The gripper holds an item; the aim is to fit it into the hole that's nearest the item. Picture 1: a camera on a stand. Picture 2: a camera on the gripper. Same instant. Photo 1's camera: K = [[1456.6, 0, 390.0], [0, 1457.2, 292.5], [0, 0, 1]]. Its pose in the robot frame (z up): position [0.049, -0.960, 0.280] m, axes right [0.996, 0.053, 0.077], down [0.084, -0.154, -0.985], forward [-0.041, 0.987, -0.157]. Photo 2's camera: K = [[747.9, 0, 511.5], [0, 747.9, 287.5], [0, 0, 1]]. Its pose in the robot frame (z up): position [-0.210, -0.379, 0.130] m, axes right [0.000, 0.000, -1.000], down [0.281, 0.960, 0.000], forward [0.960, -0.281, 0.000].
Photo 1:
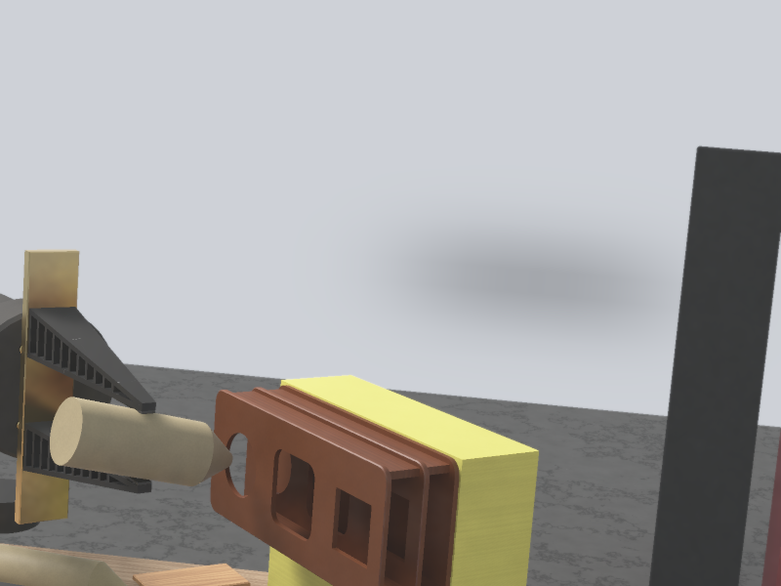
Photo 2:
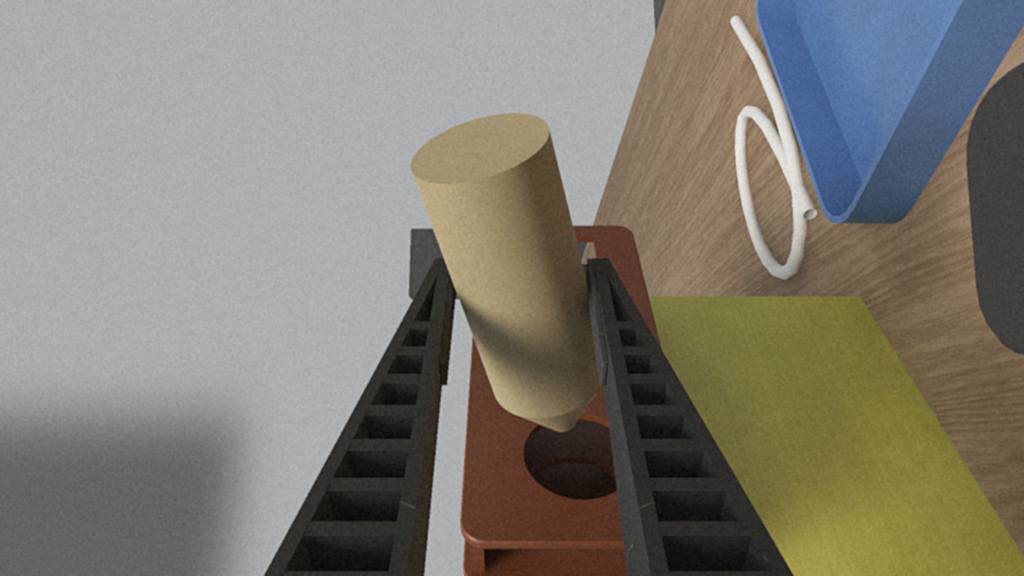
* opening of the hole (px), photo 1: (240, 465)
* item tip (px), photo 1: (228, 459)
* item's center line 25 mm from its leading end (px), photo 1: (174, 450)
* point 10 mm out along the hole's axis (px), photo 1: (218, 467)
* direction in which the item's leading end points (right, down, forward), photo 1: [0.78, 0.22, 0.59]
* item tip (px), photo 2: (563, 422)
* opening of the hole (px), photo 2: (579, 453)
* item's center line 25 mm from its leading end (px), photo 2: (539, 342)
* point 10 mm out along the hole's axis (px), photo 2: (581, 424)
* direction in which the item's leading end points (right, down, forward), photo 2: [0.25, 0.78, 0.57]
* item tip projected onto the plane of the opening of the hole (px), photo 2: (562, 443)
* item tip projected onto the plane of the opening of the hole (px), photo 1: (244, 458)

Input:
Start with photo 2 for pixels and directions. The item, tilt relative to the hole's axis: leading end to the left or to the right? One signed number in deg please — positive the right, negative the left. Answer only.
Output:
14

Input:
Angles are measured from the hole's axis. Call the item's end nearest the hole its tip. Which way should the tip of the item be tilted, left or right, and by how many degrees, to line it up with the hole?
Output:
Left, 14 degrees

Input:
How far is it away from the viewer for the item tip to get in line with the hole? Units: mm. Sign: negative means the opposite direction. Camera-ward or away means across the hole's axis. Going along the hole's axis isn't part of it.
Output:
-2.8

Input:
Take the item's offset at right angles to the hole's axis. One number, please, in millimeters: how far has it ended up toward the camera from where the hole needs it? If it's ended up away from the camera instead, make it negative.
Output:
-2.8 mm

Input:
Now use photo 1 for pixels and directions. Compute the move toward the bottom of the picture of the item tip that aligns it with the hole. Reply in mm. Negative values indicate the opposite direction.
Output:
2.6

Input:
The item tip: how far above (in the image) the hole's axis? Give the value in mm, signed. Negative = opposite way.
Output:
2.6
